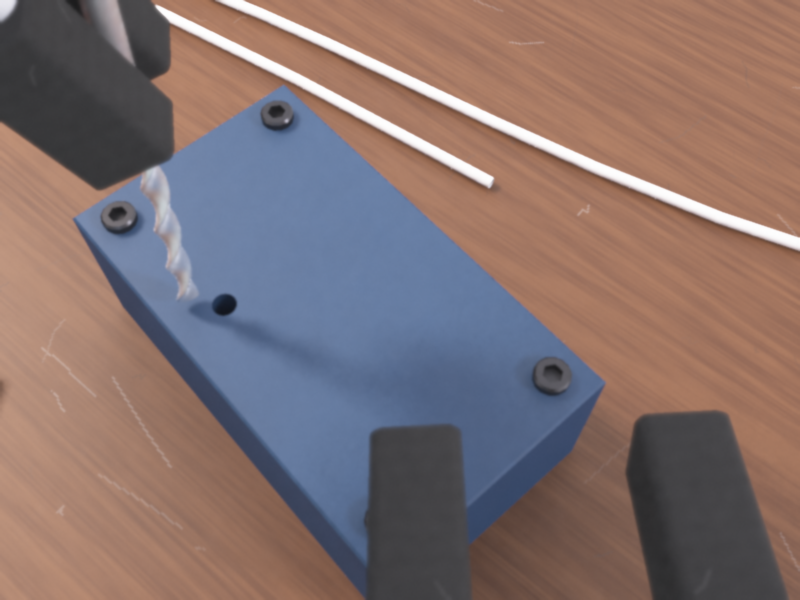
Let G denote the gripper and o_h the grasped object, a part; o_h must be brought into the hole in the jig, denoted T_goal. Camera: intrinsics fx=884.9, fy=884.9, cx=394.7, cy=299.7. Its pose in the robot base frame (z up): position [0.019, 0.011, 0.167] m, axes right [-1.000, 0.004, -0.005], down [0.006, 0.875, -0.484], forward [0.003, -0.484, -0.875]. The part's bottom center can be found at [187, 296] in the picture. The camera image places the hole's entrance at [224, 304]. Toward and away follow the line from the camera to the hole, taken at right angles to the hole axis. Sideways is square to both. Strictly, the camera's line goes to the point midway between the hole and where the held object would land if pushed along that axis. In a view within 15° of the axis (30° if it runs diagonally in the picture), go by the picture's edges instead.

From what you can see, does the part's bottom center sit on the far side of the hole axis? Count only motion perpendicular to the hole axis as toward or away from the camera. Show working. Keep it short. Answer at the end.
Bottom at [187, 296], hole at [224, 304]
Gap along the axis ≈ 1.7 mm
Pushed straight in, it lands at [190, 302]
Its miss has a component of 14.4 px to the far side
Scale that way ≈ 5.83 px/mm
Offset = 14.4 / 5.83 = 2.5 mm
So: yes

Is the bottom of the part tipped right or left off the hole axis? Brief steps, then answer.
Bottom at [187, 296]
50 mm back along its center line: [105, 25]
If it were straight, that would be at [78, 43]
The difference has a component of 31.7 px right
At about 10.55 px/mm, that's 31.7 / 10.55 = 3.0 mm
Its tail end leans asin(3.0 / 50) = 3° that way, so its bottom points left
So: left

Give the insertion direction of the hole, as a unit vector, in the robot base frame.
[0.00, 0.00, -1.00]

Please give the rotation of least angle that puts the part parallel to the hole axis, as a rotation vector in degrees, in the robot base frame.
[-3, 2, 0]

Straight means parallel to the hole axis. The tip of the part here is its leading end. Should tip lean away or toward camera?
away

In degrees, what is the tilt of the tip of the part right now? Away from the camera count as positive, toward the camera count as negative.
-2°

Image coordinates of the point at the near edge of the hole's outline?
[228, 314]

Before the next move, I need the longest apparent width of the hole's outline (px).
26 px

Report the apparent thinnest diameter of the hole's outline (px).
22 px

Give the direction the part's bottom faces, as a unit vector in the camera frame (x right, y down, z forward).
[-0.04, 0.53, 0.85]

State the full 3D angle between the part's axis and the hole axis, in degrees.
4°
